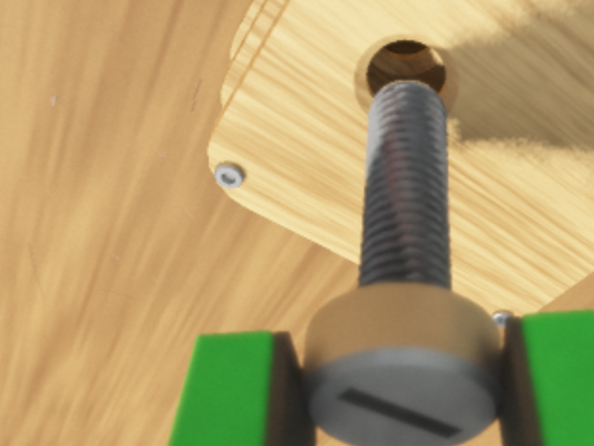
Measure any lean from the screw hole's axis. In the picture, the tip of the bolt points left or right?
right

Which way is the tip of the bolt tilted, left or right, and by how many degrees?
Right, 1.8 degrees

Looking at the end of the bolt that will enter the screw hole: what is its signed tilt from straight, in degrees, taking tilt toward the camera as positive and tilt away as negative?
1.9°

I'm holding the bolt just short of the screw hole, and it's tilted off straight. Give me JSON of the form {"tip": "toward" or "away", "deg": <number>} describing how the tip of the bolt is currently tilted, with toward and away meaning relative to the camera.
{"tip": "toward", "deg": 1.9}

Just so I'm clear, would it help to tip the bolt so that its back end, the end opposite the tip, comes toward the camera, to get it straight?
Yes
